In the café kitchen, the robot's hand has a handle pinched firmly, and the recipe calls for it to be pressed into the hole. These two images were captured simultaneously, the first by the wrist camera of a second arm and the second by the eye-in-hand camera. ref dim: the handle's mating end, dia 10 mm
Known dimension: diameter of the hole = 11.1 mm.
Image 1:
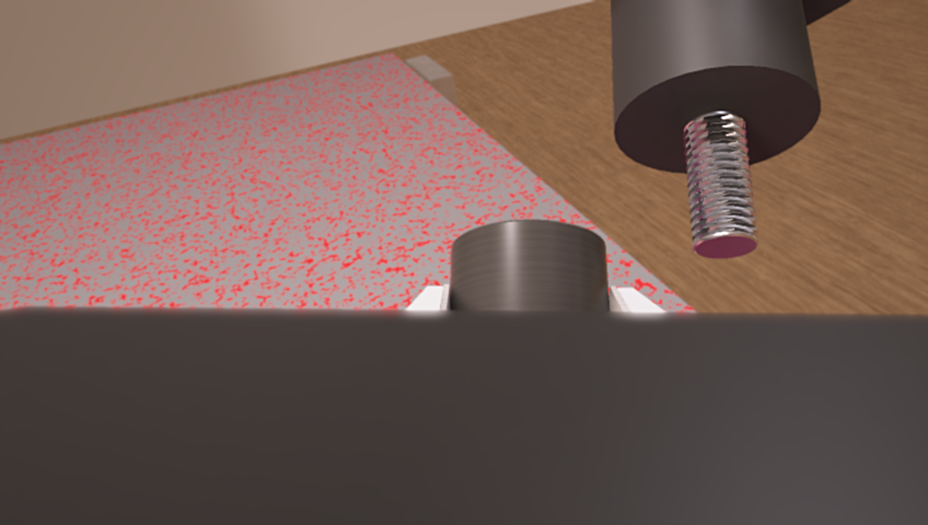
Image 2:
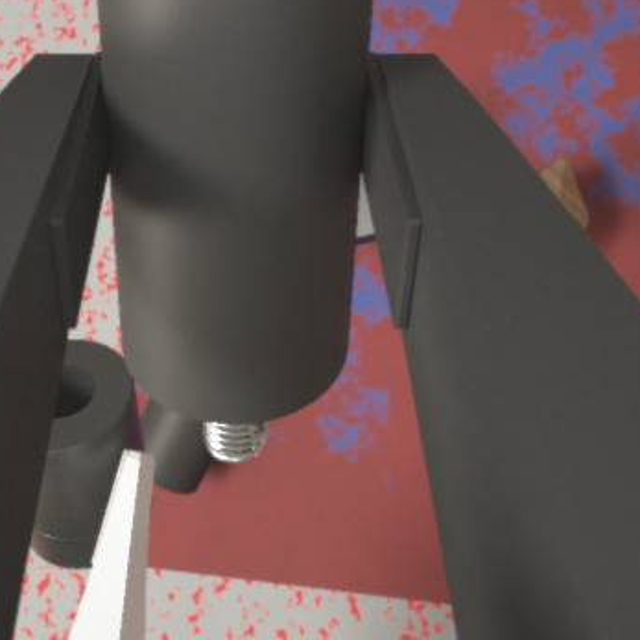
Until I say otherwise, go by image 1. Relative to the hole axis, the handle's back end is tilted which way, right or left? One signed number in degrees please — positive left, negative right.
-1
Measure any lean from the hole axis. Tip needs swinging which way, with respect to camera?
Away from the camera.
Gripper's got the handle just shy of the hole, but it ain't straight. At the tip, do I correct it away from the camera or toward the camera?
Away
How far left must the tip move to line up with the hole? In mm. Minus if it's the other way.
30.0
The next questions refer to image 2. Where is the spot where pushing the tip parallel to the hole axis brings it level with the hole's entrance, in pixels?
(235, 439)
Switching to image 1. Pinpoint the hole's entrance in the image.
(527, 247)
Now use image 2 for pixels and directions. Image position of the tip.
(235, 437)
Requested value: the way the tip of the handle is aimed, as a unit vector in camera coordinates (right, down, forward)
[0.00, 0.86, 0.51]
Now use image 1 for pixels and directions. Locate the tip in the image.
(725, 247)
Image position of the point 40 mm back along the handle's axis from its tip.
(704, 40)
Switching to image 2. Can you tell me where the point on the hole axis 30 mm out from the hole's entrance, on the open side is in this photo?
(32, 255)
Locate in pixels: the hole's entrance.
(62, 391)
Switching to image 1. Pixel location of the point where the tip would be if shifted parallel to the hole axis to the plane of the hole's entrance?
(726, 250)
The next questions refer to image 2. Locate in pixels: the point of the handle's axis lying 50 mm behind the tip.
(235, 174)
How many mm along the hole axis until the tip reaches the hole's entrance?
0.4 mm
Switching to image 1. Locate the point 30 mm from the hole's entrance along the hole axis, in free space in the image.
(524, 82)
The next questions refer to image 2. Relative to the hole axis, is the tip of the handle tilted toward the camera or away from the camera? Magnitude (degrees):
Toward, 1°
